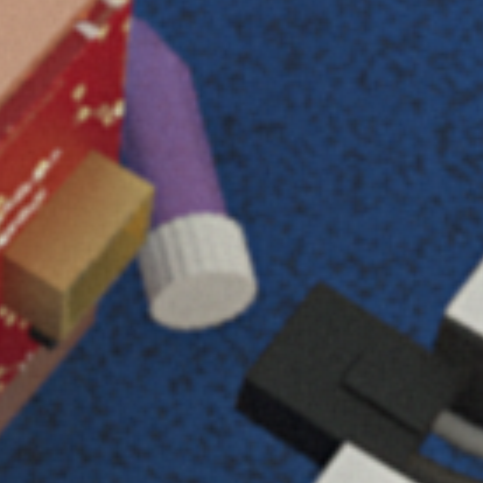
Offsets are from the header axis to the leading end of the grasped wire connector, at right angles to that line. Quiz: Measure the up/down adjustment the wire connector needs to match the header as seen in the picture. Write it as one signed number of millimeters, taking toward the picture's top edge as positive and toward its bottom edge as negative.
-2.3 mm
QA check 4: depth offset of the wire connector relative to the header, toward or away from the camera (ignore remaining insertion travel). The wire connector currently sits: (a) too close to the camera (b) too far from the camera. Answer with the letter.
a
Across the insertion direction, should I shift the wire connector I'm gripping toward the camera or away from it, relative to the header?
I should shift it away from the camera.
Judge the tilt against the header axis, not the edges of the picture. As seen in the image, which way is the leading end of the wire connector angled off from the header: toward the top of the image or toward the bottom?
top
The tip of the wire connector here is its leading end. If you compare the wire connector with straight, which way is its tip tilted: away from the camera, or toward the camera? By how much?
Toward the camera, 4 degrees
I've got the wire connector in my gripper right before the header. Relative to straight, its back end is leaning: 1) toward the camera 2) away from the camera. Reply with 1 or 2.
2
